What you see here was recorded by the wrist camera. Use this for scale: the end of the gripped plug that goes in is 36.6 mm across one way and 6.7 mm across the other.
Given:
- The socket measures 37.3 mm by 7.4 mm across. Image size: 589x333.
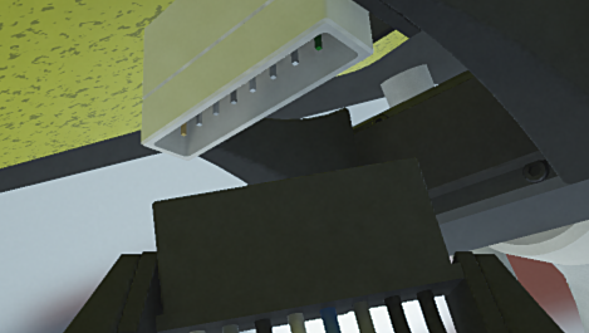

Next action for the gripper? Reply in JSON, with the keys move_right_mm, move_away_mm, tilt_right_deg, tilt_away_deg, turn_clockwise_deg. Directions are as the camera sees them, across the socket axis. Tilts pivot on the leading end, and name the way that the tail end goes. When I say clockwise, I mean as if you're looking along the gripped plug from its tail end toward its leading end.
{"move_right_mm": -5.3, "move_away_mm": -0.3, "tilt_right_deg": -7, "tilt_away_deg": 4, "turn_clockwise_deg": -44}

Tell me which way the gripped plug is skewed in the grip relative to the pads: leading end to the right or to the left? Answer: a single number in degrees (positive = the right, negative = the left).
-10

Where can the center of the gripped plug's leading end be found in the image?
(285, 189)

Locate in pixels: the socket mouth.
(243, 105)

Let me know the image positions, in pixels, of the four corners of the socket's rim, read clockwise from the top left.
(151, 144), (325, 30), (361, 55), (187, 157)

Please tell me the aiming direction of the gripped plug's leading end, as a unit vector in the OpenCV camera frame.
[-0.17, -0.90, 0.40]

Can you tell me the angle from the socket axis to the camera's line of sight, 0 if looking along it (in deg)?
58°

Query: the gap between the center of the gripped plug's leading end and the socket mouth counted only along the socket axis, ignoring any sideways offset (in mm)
14 mm

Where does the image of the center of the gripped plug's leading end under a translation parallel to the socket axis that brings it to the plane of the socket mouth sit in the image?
(279, 104)

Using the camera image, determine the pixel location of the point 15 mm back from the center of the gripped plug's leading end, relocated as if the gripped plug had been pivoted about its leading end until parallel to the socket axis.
(292, 294)
